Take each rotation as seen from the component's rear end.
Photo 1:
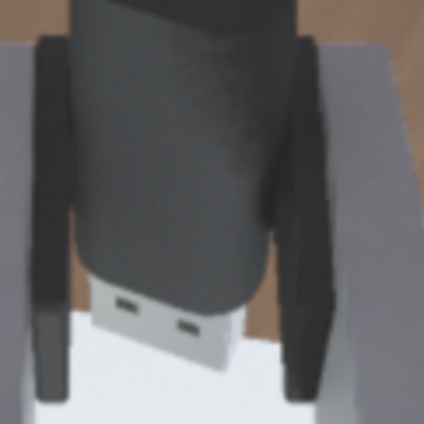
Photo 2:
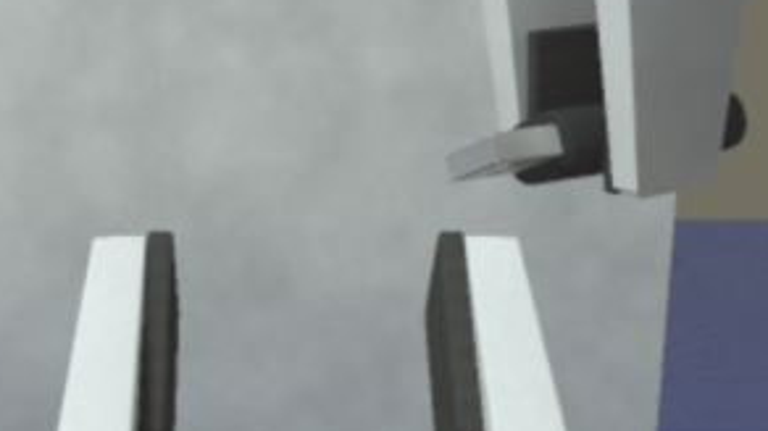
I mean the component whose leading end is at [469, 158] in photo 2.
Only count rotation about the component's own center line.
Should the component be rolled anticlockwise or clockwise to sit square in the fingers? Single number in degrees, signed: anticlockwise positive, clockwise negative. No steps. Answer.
23
